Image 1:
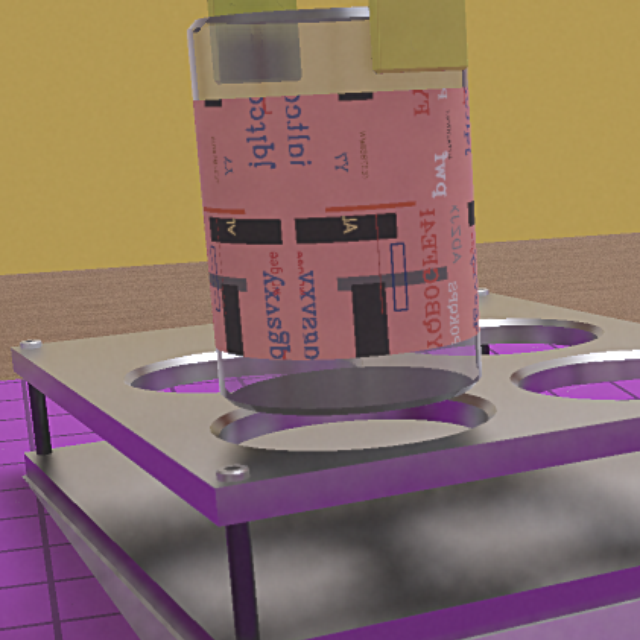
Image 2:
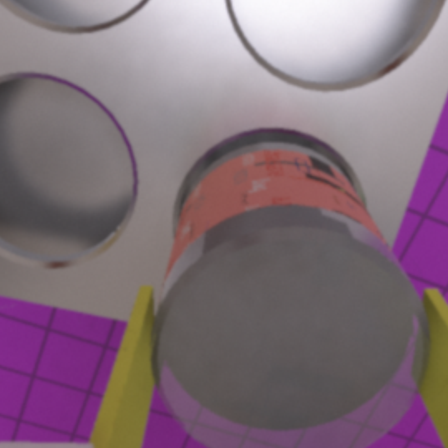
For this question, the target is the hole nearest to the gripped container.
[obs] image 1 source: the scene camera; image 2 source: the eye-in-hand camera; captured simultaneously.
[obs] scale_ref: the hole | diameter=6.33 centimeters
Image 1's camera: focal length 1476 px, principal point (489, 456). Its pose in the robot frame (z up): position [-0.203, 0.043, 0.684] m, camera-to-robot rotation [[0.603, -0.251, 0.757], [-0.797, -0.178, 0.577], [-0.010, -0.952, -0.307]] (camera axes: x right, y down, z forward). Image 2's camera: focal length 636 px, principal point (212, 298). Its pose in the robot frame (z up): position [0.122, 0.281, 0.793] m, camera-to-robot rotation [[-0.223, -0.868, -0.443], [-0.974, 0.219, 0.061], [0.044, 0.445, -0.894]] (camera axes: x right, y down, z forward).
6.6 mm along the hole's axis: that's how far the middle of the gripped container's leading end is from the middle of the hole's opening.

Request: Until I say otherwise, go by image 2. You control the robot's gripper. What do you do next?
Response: It's lined up and straight, so push it straight in.
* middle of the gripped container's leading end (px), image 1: (352, 389)
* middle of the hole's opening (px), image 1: (354, 416)
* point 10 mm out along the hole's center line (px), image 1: (351, 374)
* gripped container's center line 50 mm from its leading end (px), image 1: (337, 172)
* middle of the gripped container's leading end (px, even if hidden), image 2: (270, 232)
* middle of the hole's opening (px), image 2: (269, 226)
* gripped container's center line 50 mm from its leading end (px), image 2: (279, 296)
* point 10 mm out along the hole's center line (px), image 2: (270, 236)
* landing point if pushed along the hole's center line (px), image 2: (269, 226)
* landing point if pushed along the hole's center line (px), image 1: (354, 416)
